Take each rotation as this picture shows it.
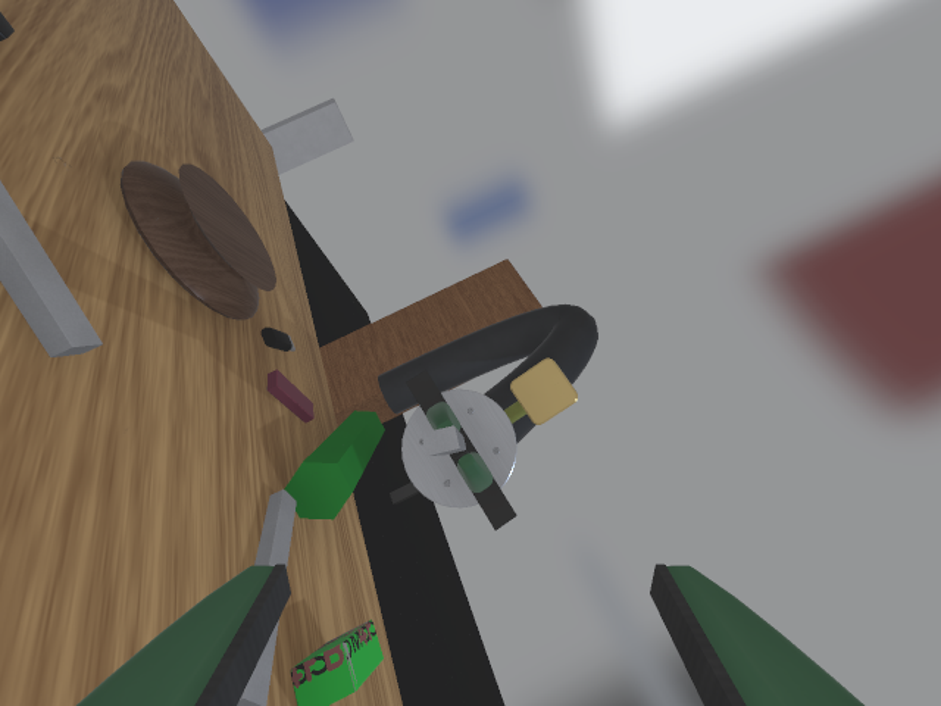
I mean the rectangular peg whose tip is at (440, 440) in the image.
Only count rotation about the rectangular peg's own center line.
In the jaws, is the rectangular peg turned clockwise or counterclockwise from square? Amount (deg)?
19° clockwise
